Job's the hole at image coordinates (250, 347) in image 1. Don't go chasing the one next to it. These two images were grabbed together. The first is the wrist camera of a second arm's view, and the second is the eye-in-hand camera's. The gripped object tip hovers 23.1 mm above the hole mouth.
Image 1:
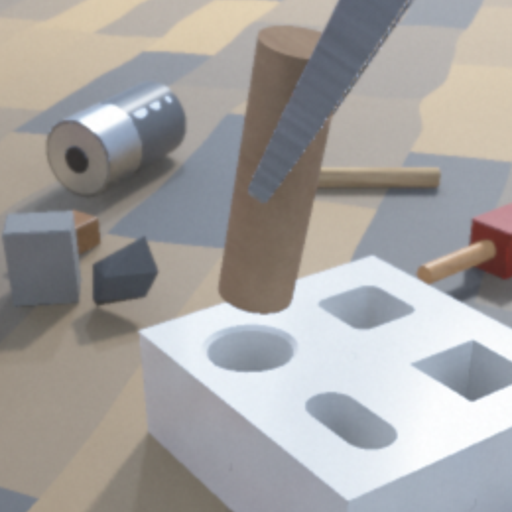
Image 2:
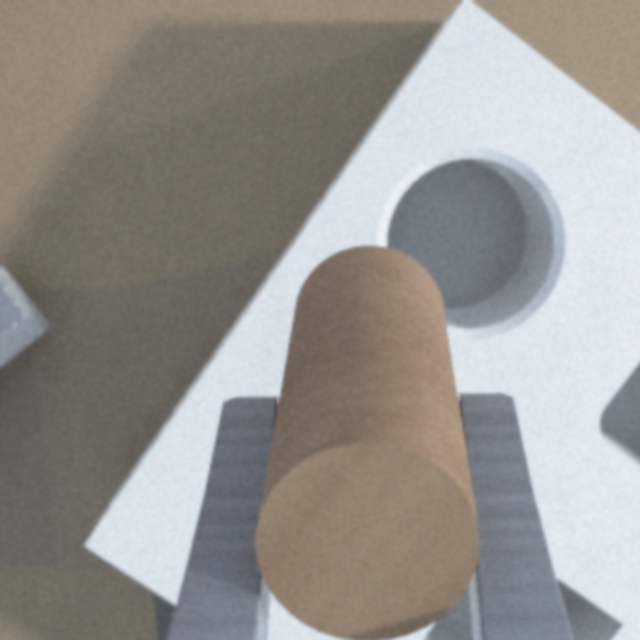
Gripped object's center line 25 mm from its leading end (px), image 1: (273, 194)
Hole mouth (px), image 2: (471, 245)
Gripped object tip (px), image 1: (255, 293)
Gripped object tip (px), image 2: (369, 318)
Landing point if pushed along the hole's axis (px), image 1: (256, 379)
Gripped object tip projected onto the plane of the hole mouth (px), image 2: (363, 298)

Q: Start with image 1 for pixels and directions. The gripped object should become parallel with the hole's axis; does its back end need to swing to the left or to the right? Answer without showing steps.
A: Left

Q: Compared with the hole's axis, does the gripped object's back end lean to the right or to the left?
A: Right
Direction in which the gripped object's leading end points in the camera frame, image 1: [-0.16, 0.75, 0.64]
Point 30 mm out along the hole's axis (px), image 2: (499, 263)
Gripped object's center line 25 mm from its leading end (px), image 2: (368, 396)

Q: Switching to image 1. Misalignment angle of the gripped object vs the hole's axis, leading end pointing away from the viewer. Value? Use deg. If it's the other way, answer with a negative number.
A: 6

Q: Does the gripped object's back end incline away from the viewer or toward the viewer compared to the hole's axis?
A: Toward
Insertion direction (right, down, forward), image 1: [0.01, 0.82, 0.57]

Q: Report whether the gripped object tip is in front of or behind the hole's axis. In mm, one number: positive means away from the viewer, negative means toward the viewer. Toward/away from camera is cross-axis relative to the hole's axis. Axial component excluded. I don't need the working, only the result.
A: -16
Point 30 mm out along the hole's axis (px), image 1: (248, 237)
